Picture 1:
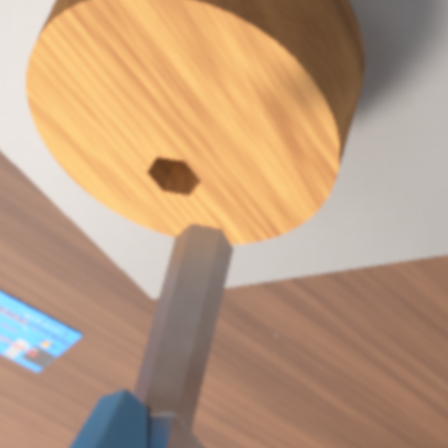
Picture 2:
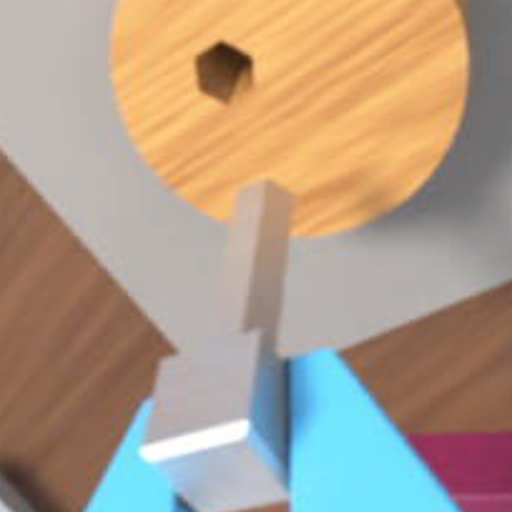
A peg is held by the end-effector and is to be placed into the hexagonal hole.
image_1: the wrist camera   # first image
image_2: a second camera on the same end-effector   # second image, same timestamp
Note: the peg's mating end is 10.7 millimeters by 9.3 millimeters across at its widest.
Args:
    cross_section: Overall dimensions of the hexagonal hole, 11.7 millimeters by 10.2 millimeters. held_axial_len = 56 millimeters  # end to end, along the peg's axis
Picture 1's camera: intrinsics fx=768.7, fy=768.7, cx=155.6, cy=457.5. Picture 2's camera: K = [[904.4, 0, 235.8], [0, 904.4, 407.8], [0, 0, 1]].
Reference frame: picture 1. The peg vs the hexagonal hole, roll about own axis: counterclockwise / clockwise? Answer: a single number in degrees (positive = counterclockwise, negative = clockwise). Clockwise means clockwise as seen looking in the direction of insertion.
-8
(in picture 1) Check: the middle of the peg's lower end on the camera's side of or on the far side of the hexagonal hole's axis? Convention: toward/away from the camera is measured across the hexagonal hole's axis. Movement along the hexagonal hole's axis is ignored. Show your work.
Picture 1: tip at [204, 242], hexagonal hole at [173, 176]
Picture 2: tip at [265, 205], hexagonal hole at [224, 73]
Let g be the gap along the axis, d the offset away from picture 1's camera, and s the offset to the right in picture 1
s ≈ 9.7 mm
In picture 1 it looks 8.3 mm out along the axis: 0.79 g + 0.61 d - 0.02 s = 8.3
In picture 2 it looks 14.3 mm across the axis (right is positive): -0.98 d + 0.18 s = 14.3
Solving: g = 20.6 mm, d = -12.8 mm
=> camera's side
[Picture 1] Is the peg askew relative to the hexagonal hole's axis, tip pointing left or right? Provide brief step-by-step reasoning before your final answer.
Tip at [204, 242]
30 mm back along its center line: [168, 387]
If it were straight, that would be at [154, 388]
The difference has a component of 12.3 px right
At about 6.03 px/mm, that's 12.3 / 6.03 = 2.0 mm
Its back end leans asin(2.0 / 30) = 4° that way, so its tip points left
=> left
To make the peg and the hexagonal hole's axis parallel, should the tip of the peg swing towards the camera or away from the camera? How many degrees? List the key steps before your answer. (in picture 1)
If it were straight, the peg would be seen about 56° from end-on
It's seen about 52° from end-on
Its back end leans 56 - 52 = 4° towards the camera, so its tip points away from the camera
=> towards, 4°
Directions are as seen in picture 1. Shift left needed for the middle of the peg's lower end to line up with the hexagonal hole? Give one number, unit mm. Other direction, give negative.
9.7
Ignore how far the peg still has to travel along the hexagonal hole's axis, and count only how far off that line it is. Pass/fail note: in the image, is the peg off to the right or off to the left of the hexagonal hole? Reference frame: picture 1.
Off to the right
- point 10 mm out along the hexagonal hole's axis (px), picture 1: [158, 216]
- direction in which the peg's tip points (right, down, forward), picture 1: [0.22, -0.90, 0.38]
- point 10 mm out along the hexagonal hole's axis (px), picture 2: [213, 99]
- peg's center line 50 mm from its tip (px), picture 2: [227, 441]
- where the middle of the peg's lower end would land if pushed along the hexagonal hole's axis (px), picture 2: [282, 144]
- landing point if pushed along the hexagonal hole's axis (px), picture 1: [235, 153]
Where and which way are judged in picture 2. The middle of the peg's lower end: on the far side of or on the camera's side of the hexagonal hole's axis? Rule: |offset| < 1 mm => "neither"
far side
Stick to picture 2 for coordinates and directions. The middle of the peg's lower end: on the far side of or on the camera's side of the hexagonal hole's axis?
far side
